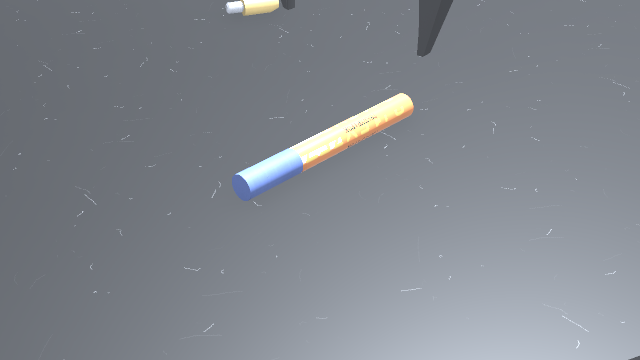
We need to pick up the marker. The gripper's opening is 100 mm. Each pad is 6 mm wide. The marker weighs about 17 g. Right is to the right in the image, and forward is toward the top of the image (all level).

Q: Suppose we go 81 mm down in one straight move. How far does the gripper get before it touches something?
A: About 71 mm
